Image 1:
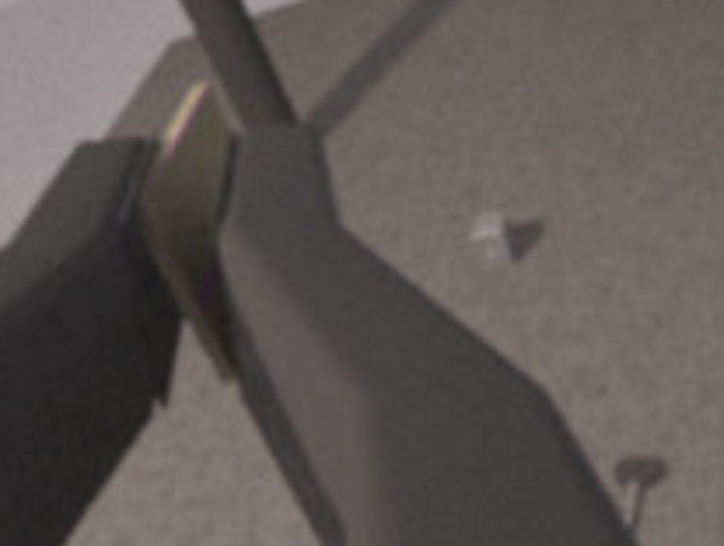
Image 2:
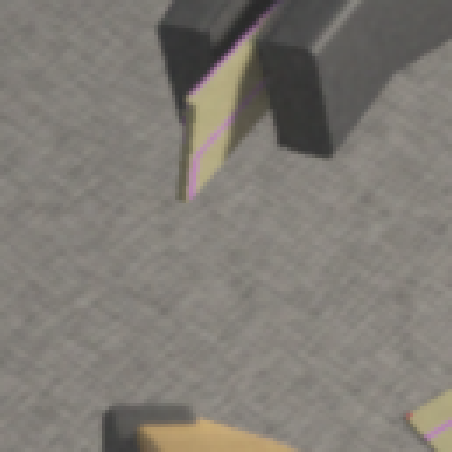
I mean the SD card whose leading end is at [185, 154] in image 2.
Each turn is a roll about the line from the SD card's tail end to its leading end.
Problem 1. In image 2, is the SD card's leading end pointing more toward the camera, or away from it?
toward

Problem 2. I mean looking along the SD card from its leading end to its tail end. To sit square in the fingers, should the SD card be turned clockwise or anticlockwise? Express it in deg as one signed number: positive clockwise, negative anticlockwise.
-17

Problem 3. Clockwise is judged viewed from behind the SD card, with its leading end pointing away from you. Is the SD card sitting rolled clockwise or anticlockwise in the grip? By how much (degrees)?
17 degrees anticlockwise

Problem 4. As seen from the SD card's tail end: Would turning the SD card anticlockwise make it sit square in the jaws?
no

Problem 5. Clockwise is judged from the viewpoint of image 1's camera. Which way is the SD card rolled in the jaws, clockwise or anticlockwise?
anticlockwise
